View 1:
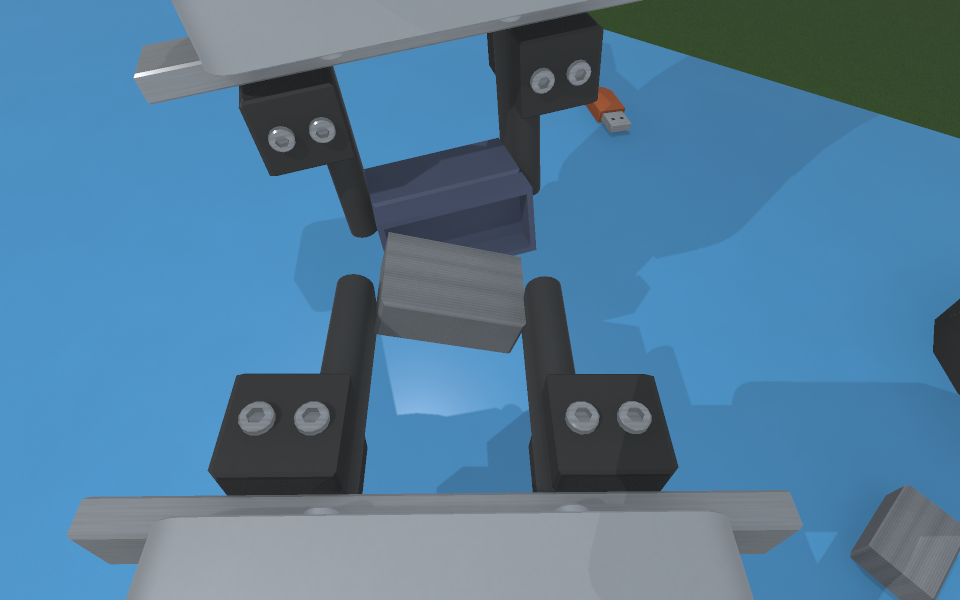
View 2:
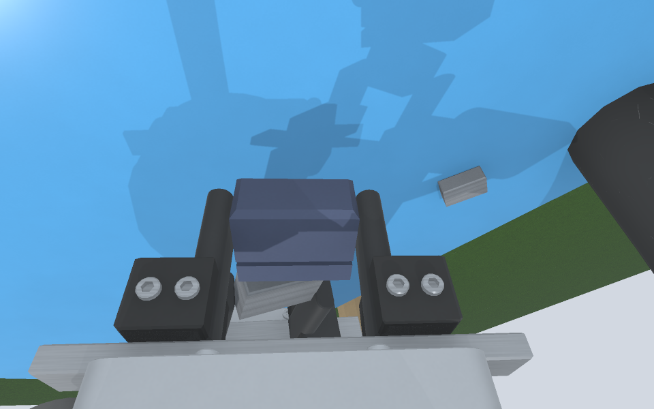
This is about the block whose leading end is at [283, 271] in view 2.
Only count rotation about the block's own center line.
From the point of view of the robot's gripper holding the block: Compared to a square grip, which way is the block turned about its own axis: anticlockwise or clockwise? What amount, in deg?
13.6° clockwise
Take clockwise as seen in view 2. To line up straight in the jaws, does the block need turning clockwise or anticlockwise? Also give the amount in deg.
13.6° clockwise
